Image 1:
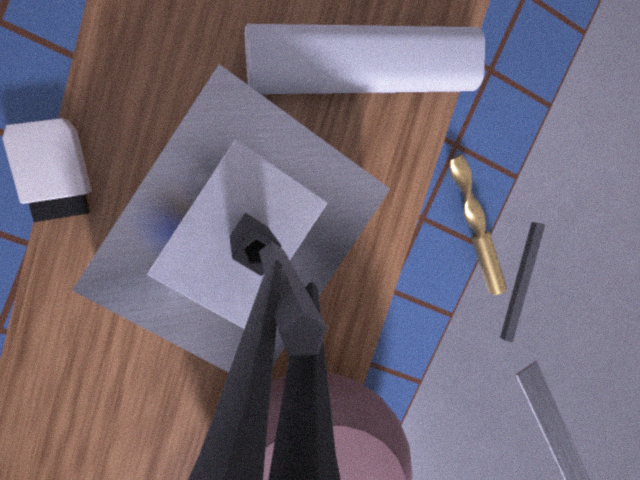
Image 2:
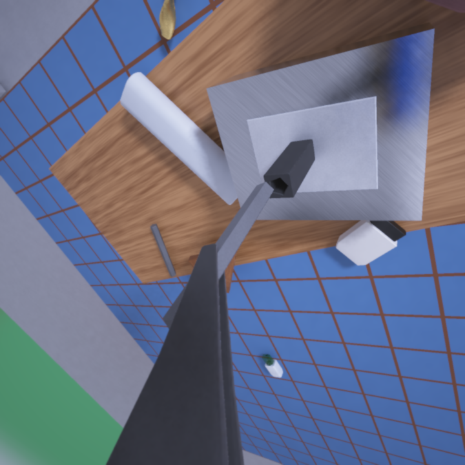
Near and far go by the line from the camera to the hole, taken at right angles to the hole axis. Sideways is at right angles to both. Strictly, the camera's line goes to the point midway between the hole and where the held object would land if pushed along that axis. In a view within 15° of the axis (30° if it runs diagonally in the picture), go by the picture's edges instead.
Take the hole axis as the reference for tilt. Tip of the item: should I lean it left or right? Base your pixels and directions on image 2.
Right.

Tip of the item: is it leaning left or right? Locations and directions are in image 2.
Left.

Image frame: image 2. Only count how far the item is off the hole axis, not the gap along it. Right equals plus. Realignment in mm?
4.6 mm

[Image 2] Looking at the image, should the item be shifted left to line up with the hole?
No

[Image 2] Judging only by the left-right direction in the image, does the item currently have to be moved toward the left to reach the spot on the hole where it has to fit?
No
